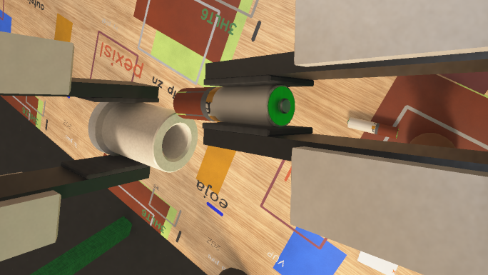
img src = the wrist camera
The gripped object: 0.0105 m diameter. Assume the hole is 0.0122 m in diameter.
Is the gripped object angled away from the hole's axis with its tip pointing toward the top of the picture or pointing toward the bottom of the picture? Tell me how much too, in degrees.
Down, 4 degrees
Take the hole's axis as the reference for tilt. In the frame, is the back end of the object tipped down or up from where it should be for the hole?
up
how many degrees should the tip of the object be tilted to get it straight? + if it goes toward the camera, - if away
+16°
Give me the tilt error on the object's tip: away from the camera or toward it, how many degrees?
Away from the camera, 16°
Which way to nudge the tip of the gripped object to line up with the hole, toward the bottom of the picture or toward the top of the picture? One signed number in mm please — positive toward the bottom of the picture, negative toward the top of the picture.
+13.6
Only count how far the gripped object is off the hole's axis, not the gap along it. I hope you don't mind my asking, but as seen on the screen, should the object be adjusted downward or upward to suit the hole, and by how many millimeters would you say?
Downward, 13.6 mm
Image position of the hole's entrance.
(177, 142)
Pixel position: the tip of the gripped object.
(186, 103)
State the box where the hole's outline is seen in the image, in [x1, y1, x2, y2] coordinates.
[163, 125, 189, 159]
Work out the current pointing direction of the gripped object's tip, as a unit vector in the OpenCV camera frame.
[-0.68, -0.01, 0.74]
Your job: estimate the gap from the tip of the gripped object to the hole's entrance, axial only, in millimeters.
1.5 mm
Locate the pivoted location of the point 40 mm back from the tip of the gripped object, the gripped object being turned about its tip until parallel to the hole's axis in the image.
(291, 125)
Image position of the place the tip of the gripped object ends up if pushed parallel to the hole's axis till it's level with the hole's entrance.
(183, 102)
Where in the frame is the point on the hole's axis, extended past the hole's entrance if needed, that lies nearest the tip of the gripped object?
(180, 143)
